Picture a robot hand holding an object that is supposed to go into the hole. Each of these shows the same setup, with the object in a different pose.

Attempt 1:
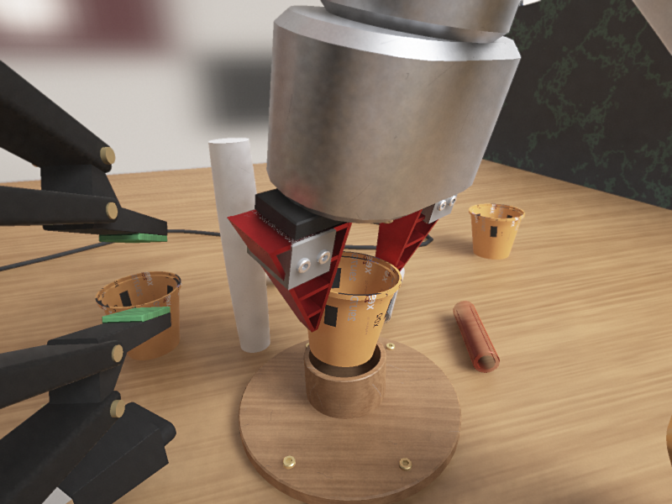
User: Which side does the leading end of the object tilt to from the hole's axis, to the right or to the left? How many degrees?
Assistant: Left, 7°
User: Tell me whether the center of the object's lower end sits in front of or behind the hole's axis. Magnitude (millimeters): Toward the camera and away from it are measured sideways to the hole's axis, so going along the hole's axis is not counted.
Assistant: Behind, 2.1 mm
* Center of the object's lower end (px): (341, 346)
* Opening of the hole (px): (344, 353)
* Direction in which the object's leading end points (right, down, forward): [-0.09, 0.92, 0.37]

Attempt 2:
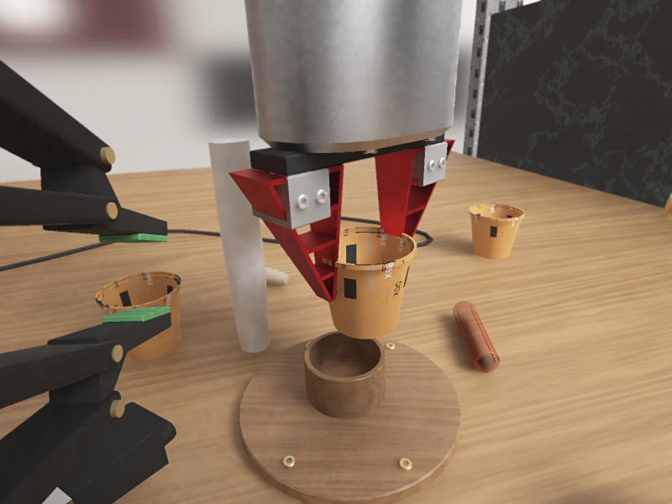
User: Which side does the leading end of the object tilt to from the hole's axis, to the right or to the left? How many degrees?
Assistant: 0°
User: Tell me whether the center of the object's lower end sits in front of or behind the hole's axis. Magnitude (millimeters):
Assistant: Behind, 9.1 mm
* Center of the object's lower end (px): (364, 320)
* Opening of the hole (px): (344, 353)
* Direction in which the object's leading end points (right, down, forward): [0.03, 0.92, 0.39]

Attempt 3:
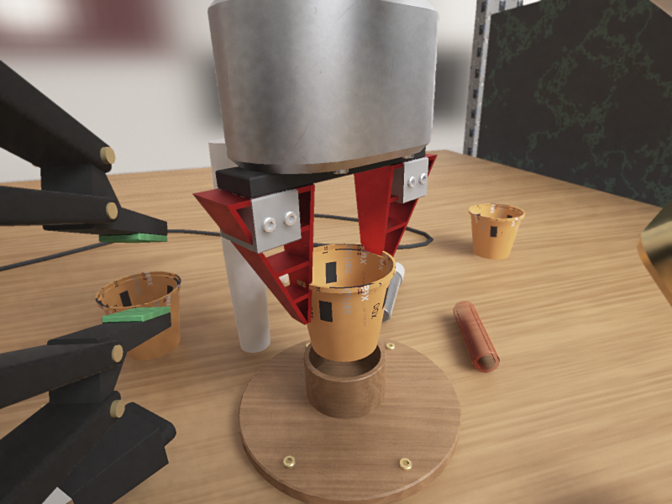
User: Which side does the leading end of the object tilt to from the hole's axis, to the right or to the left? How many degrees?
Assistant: 0°
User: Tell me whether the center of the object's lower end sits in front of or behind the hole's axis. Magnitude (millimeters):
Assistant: 0.0 mm
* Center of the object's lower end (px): (344, 340)
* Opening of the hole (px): (344, 353)
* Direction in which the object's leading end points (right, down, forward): [0.03, 0.92, 0.39]

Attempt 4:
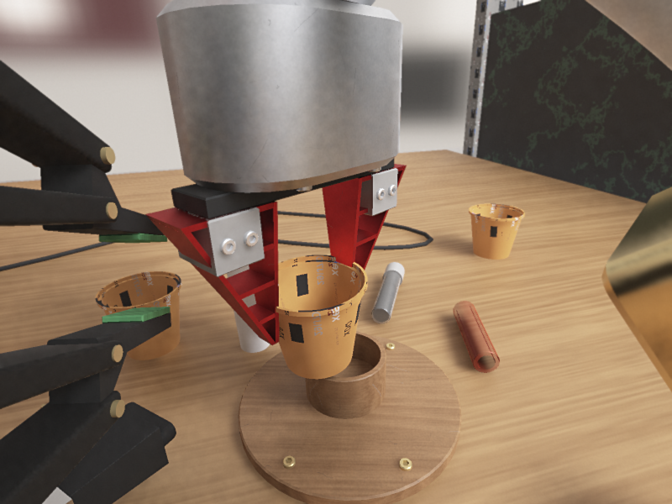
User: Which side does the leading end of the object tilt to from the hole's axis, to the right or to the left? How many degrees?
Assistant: Right, 1°
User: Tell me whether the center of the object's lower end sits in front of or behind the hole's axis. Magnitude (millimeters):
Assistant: In front, 4.7 mm
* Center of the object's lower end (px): (318, 354)
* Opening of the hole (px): (344, 353)
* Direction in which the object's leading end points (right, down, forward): [0.05, 0.89, 0.45]
